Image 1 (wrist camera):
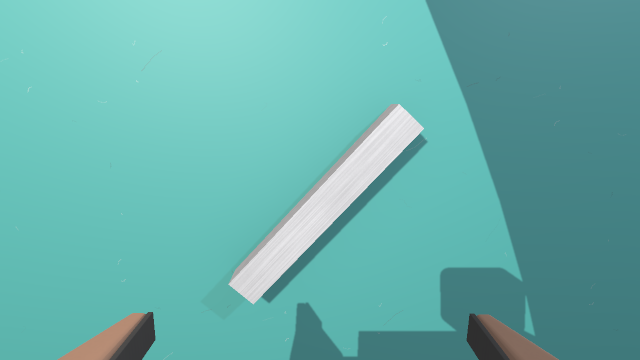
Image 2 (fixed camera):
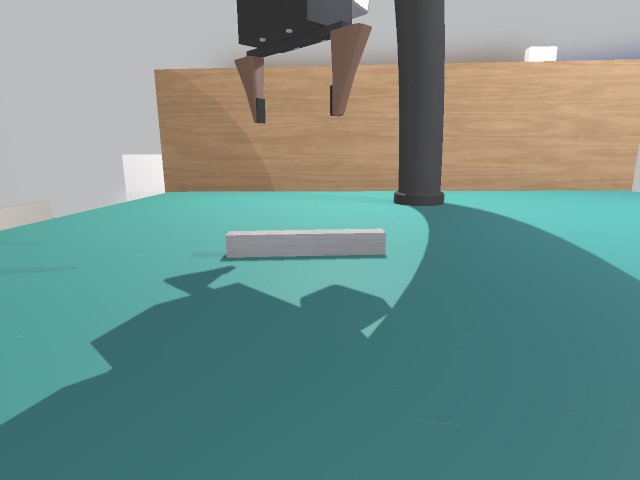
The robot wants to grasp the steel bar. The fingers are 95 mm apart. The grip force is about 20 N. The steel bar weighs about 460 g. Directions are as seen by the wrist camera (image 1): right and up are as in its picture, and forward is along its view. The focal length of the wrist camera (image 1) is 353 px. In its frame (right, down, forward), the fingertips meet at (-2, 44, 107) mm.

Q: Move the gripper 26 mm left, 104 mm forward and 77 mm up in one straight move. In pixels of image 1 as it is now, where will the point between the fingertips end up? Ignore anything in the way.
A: (272, 126)

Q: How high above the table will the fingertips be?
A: 2 mm

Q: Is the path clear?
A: No.
